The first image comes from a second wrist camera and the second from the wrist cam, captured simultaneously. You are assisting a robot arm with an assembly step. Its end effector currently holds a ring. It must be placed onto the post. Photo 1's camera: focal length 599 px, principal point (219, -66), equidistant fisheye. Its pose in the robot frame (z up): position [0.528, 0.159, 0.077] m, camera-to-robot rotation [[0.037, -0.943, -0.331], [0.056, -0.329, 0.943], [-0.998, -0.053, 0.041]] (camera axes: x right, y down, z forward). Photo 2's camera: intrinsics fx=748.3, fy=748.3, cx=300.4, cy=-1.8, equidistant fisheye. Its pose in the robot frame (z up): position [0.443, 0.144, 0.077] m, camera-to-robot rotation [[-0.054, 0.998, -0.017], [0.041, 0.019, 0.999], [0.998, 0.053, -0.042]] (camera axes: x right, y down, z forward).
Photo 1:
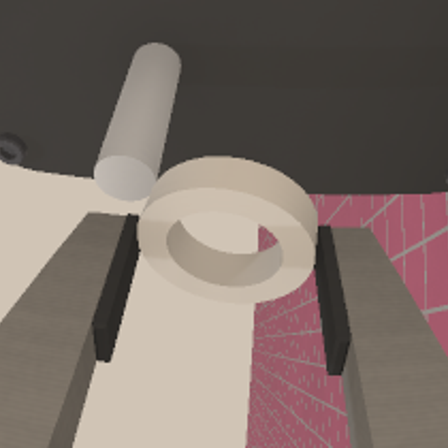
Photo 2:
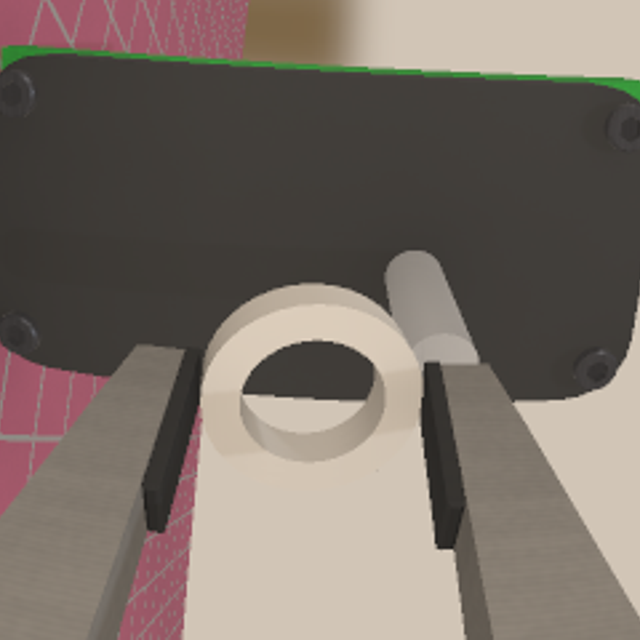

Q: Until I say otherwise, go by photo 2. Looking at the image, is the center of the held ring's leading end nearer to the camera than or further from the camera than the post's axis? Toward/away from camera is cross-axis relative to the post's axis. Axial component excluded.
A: Nearer

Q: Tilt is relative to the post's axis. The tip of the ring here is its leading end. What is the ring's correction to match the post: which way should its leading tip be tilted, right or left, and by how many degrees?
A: Right, 8 degrees

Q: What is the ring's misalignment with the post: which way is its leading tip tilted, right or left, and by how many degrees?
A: Left, 8 degrees

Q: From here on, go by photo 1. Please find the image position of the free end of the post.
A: (124, 179)

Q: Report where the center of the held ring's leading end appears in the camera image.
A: (232, 218)

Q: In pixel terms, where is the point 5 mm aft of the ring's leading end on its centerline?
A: (224, 250)

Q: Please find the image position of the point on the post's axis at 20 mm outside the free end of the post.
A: (88, 311)

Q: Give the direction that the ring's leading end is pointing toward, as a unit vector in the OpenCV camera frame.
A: [0.19, -0.33, 0.93]

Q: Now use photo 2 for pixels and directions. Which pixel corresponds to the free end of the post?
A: (441, 367)

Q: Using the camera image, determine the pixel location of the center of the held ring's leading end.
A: (307, 377)

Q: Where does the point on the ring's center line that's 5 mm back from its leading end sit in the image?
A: (313, 402)

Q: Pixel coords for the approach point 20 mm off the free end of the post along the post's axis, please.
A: (474, 479)

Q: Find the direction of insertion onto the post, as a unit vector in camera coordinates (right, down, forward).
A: [0.04, 0.02, 1.00]

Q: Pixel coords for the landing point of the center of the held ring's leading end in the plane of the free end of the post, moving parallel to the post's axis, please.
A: (308, 356)

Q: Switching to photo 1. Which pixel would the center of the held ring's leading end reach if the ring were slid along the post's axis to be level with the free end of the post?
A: (233, 192)
